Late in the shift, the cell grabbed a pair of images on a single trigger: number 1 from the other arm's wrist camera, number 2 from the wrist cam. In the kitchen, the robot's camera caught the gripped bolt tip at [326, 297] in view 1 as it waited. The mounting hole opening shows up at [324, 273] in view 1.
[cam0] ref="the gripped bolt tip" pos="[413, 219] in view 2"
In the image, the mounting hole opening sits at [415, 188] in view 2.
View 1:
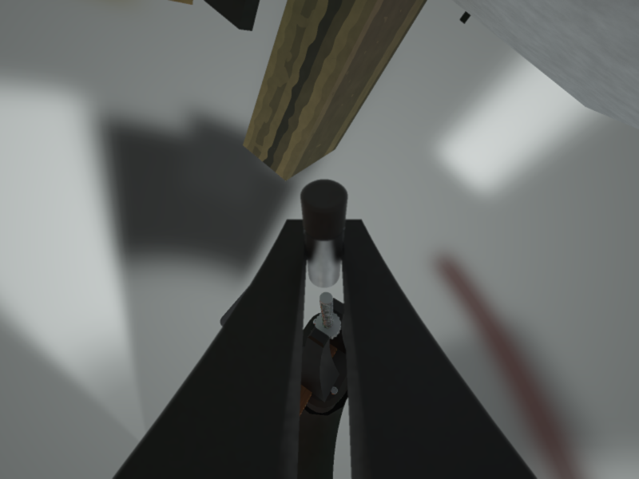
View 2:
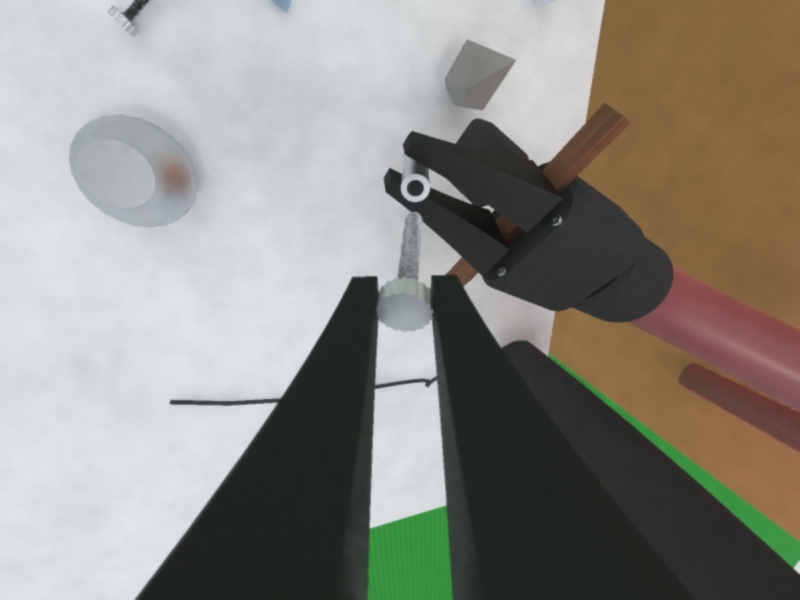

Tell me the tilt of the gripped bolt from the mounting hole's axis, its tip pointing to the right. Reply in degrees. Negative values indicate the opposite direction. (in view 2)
+3

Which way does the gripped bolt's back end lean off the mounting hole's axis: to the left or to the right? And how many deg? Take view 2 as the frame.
Left, 3°

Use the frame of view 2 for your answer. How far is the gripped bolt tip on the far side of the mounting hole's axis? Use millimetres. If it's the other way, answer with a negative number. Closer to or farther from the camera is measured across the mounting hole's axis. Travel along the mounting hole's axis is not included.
+0.7

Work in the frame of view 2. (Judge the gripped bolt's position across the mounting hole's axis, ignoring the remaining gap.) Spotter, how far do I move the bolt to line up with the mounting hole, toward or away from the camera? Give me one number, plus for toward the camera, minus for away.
+0.7 mm
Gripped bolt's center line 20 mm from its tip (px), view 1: [327, 312]
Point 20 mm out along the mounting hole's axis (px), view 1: [324, 296]
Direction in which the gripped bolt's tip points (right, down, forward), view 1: [-0.05, -0.56, -0.83]
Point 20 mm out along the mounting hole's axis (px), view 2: [415, 214]
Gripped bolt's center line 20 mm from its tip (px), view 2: [410, 254]
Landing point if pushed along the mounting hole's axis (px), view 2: [414, 190]
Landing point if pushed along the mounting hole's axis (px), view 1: [326, 273]

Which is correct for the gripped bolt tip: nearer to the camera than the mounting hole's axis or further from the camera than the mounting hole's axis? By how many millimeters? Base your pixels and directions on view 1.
0.0 mm
